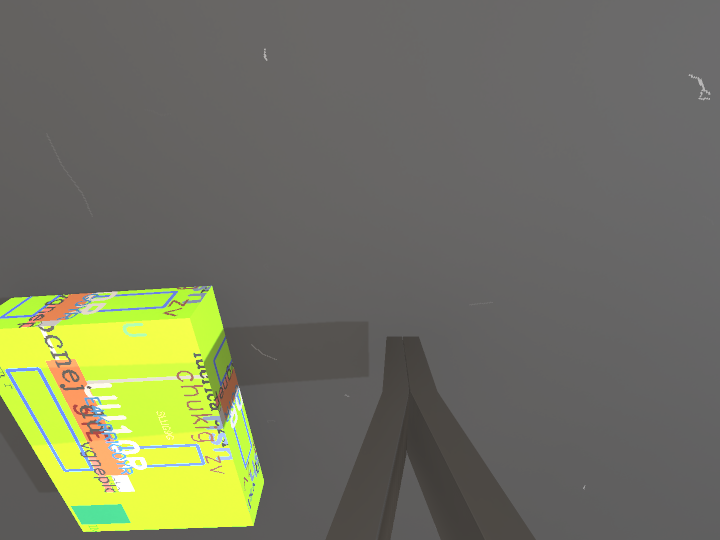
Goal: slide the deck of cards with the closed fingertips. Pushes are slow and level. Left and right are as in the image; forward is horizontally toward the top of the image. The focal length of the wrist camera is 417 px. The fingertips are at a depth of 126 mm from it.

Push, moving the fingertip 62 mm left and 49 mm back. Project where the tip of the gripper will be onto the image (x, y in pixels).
(221, 473)

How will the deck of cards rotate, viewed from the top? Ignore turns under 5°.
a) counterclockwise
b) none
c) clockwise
c

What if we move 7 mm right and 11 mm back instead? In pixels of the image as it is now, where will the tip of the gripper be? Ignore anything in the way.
(420, 393)

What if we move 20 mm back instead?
(398, 415)

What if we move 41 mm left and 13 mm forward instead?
(261, 329)

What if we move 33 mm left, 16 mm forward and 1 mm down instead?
(290, 320)
